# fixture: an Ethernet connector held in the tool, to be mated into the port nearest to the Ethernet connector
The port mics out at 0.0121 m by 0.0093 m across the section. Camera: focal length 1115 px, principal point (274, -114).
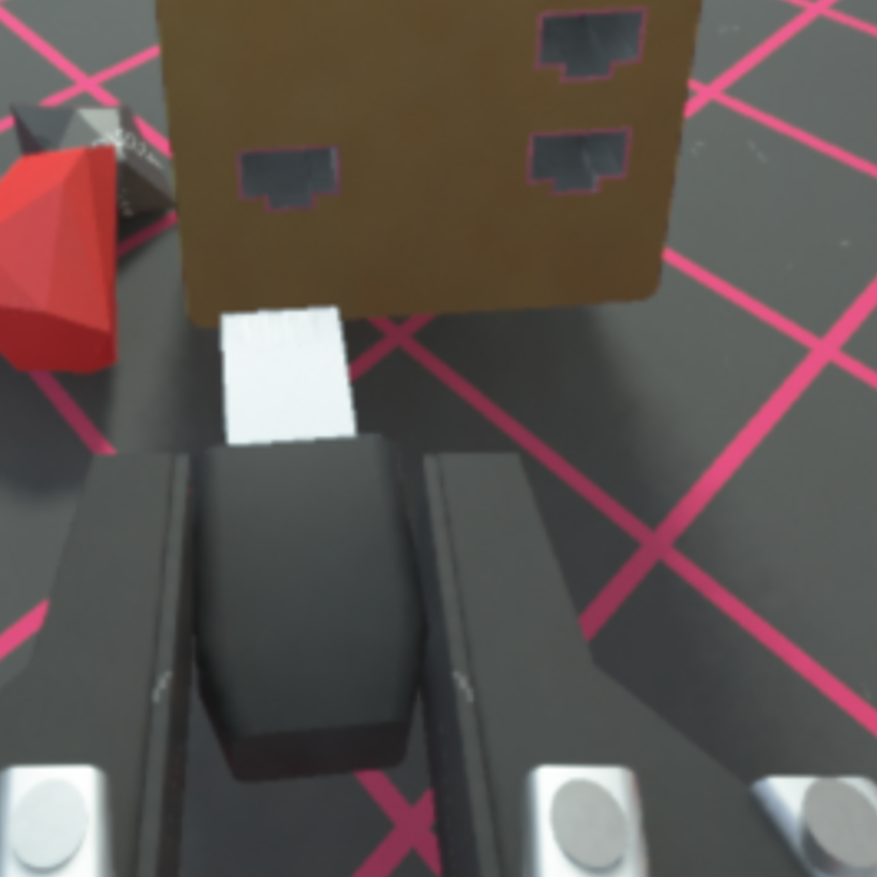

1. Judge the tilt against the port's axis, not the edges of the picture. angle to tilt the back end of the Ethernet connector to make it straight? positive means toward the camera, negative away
+9°
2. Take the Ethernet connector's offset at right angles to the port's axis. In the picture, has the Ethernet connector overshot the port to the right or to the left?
It has overshot to the left.
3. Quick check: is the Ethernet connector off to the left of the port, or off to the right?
It's off to the left.
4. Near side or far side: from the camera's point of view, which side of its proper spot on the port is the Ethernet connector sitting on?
Near side
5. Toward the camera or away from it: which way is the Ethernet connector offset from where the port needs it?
Toward
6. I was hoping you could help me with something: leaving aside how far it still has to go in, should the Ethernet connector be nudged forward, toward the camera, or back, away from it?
back
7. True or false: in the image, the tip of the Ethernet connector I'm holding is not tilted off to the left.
False
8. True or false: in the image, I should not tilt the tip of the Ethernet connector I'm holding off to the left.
True
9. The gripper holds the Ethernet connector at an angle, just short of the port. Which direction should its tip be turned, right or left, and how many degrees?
Right, 2 degrees
